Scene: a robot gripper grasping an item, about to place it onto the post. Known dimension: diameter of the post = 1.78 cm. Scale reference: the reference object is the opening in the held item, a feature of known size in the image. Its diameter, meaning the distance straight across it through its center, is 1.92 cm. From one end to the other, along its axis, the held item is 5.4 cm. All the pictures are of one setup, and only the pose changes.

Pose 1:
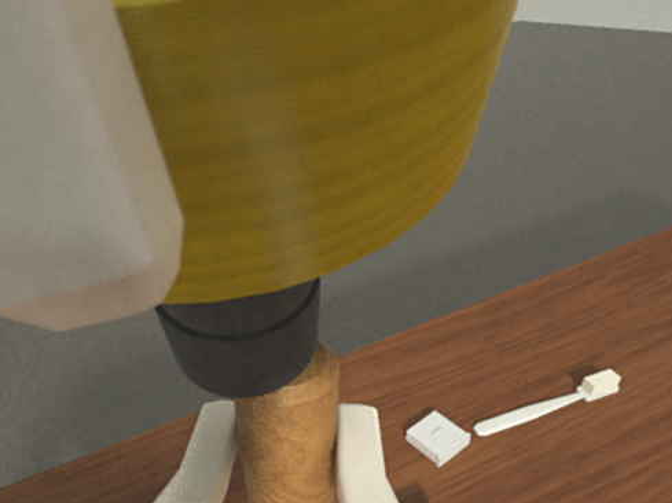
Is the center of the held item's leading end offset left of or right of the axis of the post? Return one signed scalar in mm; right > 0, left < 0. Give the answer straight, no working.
-5.6
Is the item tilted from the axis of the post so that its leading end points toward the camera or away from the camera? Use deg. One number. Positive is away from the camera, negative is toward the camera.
+18
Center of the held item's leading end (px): (245, 333)
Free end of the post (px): (283, 356)

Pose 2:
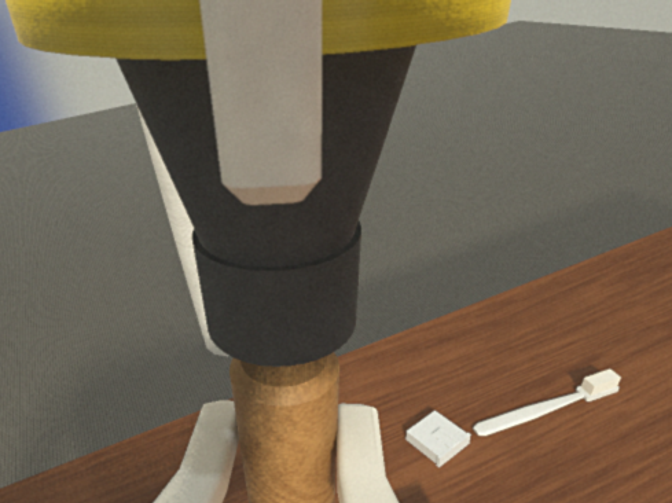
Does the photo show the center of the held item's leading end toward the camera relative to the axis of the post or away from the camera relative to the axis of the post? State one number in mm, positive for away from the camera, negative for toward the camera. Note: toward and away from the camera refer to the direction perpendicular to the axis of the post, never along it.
0.0
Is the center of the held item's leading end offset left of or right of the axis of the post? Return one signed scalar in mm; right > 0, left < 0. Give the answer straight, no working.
0.0
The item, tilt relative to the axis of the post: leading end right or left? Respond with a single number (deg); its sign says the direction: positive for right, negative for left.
0
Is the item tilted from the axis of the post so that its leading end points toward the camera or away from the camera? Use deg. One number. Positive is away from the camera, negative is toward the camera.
0
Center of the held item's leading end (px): (281, 319)
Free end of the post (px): (283, 356)

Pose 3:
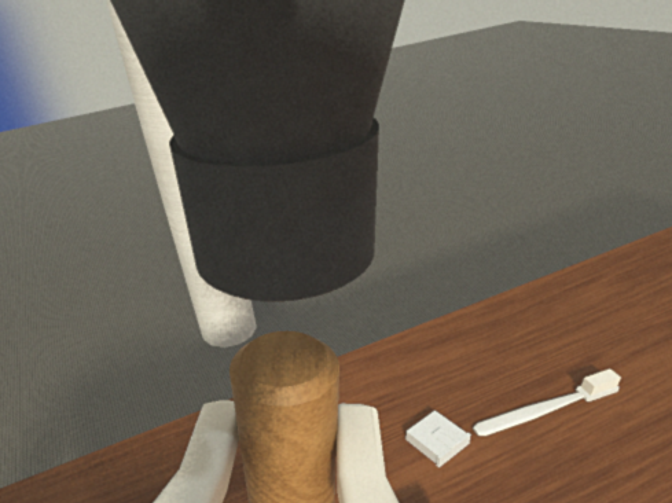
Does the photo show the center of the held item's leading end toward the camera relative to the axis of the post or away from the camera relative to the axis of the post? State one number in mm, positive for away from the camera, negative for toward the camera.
-4.9
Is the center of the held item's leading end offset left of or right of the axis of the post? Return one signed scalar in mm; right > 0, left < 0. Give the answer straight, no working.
+0.9
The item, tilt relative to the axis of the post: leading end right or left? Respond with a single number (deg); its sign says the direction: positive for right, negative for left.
+2
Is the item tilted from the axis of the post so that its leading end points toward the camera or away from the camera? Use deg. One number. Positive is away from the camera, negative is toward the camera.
0
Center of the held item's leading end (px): (284, 253)
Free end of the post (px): (283, 356)

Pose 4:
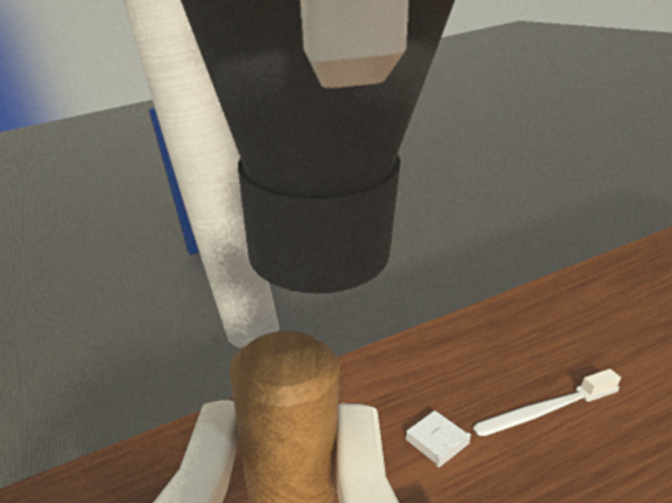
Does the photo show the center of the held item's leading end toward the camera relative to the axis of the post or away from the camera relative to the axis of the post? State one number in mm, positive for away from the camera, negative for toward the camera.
+9.7
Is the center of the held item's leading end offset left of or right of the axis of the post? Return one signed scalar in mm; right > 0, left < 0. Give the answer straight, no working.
+5.9
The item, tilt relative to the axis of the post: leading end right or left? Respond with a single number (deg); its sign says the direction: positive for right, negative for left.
0
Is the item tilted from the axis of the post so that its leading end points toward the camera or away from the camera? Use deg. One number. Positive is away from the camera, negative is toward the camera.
+5
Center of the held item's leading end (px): (318, 251)
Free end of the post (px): (283, 356)

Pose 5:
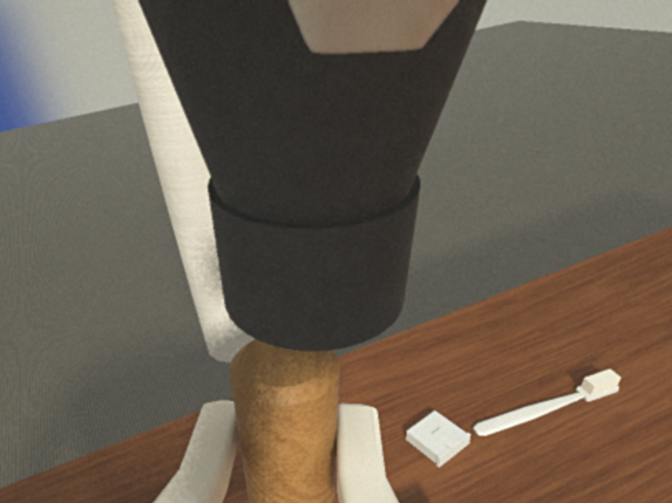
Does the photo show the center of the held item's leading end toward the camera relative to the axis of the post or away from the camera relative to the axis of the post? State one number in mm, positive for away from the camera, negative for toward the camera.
-8.2
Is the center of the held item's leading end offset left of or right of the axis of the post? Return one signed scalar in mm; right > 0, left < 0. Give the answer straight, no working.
+4.4
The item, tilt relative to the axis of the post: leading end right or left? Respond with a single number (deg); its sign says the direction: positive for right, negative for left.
0
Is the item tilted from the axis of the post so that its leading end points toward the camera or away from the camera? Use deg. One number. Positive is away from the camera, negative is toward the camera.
+2
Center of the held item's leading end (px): (313, 293)
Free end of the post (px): (283, 356)

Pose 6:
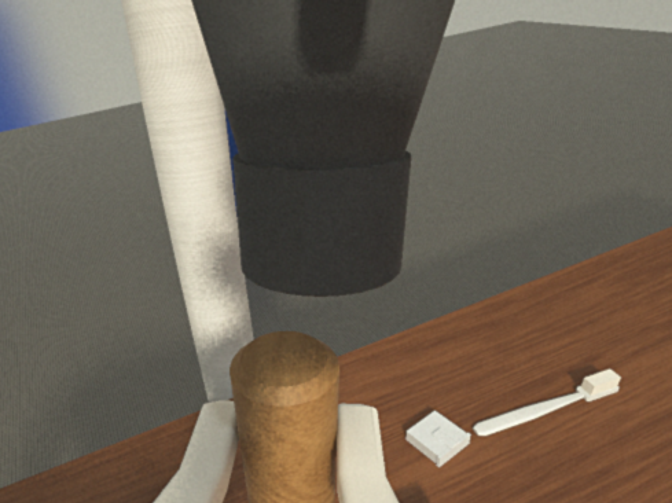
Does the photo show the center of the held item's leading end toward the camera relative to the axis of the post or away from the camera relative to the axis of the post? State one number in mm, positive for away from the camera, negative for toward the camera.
+0.8
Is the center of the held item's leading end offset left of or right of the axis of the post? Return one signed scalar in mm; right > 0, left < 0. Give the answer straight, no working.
+5.8
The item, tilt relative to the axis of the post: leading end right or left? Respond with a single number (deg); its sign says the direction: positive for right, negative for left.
-1
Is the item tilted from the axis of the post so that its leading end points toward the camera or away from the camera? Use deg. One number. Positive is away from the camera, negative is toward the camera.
-9
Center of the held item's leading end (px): (320, 265)
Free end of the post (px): (283, 356)

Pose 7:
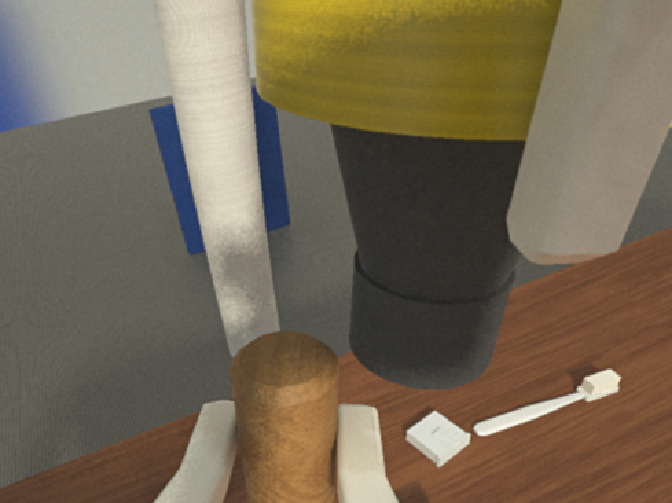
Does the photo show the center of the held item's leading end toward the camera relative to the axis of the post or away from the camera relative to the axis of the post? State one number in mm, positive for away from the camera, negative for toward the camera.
+4.5
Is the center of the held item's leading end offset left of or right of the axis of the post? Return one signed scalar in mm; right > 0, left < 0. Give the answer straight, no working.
+21.2
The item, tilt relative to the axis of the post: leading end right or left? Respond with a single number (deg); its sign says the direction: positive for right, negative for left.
0
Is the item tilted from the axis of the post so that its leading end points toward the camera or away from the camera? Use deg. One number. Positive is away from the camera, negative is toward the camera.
-1
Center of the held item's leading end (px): (418, 343)
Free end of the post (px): (283, 356)

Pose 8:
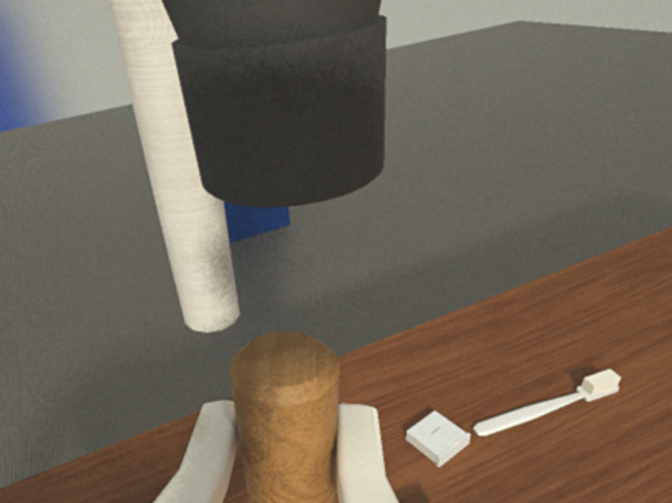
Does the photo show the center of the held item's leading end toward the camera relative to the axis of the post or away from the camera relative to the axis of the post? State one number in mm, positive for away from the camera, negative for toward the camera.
0.0
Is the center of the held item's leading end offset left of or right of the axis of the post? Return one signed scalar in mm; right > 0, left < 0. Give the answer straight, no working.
+2.3
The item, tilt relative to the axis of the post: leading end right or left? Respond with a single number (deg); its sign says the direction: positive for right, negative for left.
+4
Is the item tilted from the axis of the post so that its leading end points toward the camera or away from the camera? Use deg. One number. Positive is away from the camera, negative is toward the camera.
0
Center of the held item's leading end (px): (292, 170)
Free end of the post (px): (283, 356)
